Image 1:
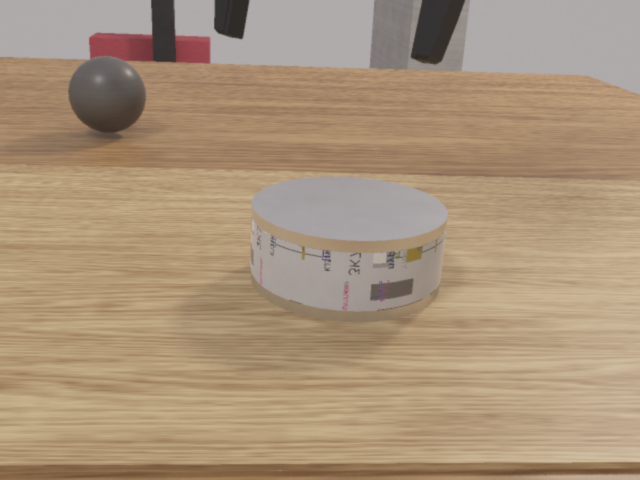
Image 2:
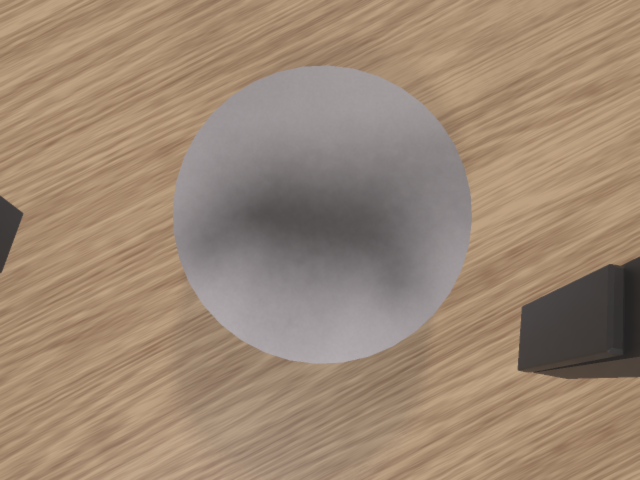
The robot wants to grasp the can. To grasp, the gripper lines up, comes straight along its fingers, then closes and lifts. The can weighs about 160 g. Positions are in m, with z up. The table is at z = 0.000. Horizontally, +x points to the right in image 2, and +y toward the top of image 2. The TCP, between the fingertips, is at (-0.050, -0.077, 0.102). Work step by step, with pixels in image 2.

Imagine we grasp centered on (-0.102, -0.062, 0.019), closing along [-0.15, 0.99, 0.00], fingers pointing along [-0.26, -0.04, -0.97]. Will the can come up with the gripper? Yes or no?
Open fingertips: (106, 101) and (141, 364)
Their height above the table: 0.019 m
Way in: clear.
Between the pads: nothing. They close 0.010 m to the side of it.
Answer: No
